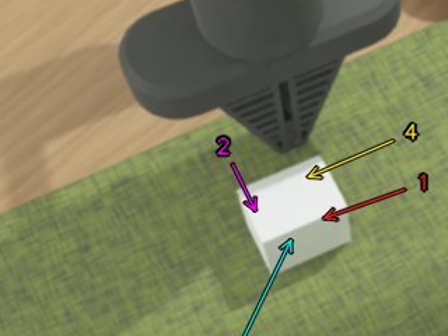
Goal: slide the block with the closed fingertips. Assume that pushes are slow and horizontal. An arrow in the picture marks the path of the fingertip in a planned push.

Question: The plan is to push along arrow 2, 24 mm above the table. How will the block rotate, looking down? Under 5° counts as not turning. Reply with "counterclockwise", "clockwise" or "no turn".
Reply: counterclockwise
